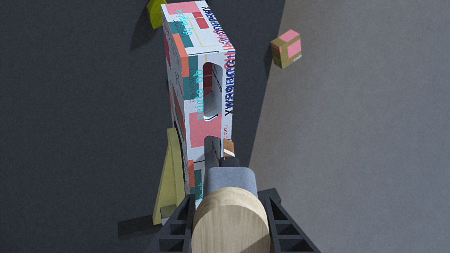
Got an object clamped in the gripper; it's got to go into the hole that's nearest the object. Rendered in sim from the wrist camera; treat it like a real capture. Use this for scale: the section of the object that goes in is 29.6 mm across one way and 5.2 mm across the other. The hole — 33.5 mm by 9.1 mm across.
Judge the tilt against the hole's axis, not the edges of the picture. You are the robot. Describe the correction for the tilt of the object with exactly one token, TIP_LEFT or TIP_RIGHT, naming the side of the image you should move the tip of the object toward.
TIP_LEFT
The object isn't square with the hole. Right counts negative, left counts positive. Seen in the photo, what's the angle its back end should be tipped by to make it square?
-11°
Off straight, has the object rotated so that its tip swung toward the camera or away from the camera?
Away from the camera
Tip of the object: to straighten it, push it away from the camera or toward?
Toward
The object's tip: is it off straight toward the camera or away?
Away, by 18°.
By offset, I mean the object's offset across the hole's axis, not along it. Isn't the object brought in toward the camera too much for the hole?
No
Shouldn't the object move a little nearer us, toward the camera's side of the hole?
Yes
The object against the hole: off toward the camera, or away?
away
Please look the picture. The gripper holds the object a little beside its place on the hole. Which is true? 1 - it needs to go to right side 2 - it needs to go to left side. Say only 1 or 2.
2
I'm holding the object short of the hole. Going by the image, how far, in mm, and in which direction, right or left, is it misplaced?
7 mm, right
